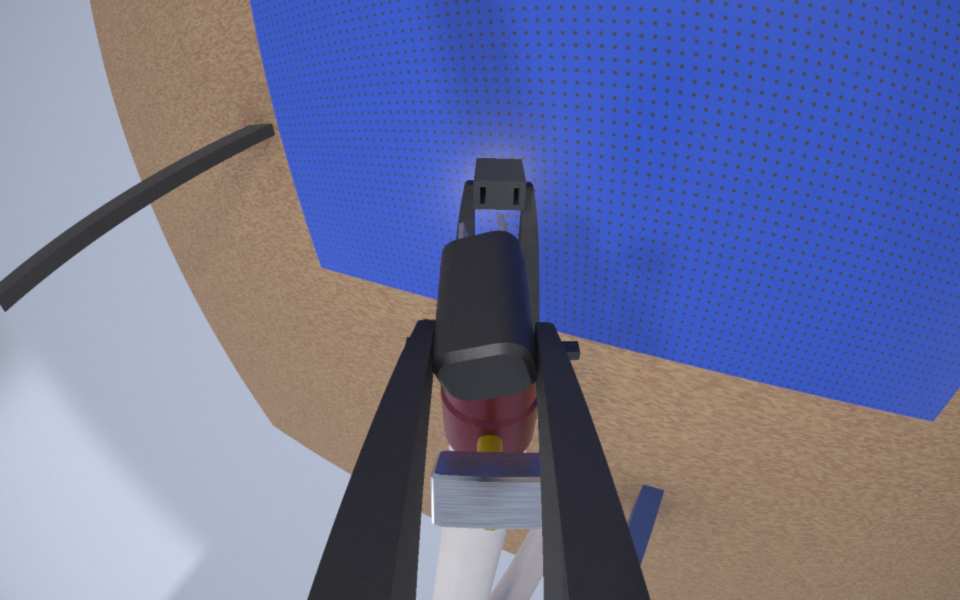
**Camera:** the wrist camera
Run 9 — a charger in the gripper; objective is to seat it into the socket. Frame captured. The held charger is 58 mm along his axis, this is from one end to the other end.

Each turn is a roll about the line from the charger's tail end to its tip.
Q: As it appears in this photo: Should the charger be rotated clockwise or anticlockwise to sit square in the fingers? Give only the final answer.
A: Clockwise

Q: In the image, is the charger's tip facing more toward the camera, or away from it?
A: Away

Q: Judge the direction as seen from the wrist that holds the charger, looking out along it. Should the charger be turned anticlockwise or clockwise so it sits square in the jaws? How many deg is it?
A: 17° clockwise
